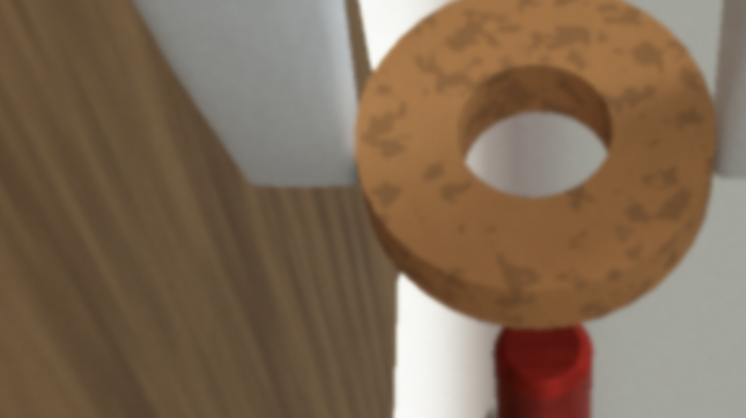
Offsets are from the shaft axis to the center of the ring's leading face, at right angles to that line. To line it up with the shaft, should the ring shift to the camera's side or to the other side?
the camera's side
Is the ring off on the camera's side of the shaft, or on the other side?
the other side
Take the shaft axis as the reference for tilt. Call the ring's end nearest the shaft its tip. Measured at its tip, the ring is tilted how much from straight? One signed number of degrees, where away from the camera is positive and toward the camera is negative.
+2°
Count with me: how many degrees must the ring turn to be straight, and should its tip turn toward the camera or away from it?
2 degrees, toward the camera.
